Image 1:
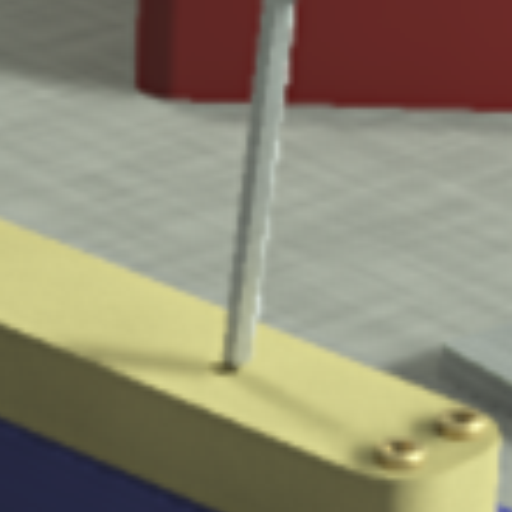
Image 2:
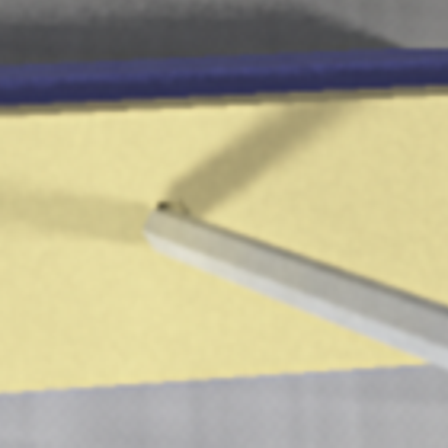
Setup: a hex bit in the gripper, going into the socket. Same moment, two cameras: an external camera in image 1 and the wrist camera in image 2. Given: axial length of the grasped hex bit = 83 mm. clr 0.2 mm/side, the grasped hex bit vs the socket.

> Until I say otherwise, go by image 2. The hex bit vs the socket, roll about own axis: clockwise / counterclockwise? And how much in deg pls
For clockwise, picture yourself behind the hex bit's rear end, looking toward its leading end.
clockwise, 1°
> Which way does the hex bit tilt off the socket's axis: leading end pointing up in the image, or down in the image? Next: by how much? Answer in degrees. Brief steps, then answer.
Leading end at [162, 229]
30 mm back along its center line: [421, 326]
If it were straight, that would be at [428, 288]
The difference has a component of 39.7 px down in the image
At about 16.18 px/mm, that's 39.7 / 16.18 = 2.5 mm
Its rear end leans asin(2.5 / 30) = 5° that way, so its leading end points up in the image
=> up, 5°
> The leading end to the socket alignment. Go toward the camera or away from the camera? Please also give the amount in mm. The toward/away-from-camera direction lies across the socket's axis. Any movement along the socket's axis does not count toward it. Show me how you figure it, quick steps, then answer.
Image 2: leading end at [162, 229], socket at [173, 224]
Image 1: leading end at [236, 360], socket at [222, 367]
Let g be the gap along the axis, d the offset away from image 2's camera, and s the offset downward in image 2
s ≈ 0.6 mm
In image 2 it looks -0.8 mm out along the axis: 0.52 g + 0.85 d = -0.8
In image 1 it looks 0.9 mm out along the axis: 0.9 g + 0.35 d + 0.25 s = 0.9
Solving: g = 1.6 mm, d = -1.9 mm
=> away, 1.9 mm
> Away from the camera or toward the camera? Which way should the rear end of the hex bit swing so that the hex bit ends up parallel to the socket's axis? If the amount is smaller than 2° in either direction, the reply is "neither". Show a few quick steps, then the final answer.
Leading end at [162, 229]
30 mm back along its center line: [421, 326]
If it were straight, that would be at [428, 288]
The difference has a component of 3.9 px toward the camera
At about 14.87 px/mm, that's 3.9 / 14.87 = 0.3 mm
Its rear end leans asin(0.3 / 30) = 1° that way, so its leading end points away from the camera
=> neither
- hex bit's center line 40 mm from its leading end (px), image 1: [275, 35]
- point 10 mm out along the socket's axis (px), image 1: [225, 289]
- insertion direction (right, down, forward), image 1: [-0.06, 0.92, 0.39]
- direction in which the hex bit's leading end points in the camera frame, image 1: [-0.13, 0.93, 0.35]
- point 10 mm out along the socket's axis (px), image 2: [246, 239]
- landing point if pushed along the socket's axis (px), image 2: [151, 226]
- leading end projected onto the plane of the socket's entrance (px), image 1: [236, 372]
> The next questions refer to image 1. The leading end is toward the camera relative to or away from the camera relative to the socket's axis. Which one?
toward
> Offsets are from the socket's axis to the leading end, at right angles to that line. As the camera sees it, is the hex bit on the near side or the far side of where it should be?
the near side
